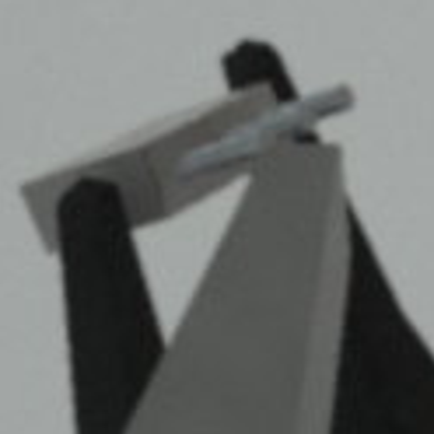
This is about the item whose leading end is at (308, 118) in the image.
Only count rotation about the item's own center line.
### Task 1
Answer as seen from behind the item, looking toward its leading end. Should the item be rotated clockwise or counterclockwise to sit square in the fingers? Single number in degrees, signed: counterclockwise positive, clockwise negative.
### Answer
-12

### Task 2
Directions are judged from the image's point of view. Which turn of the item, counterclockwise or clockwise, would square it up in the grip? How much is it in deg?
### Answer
12 deg counterclockwise

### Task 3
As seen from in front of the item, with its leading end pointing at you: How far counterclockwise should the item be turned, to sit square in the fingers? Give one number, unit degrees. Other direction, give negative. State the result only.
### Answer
12

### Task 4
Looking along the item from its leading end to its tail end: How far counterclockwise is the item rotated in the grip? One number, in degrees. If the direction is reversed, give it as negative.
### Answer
-12
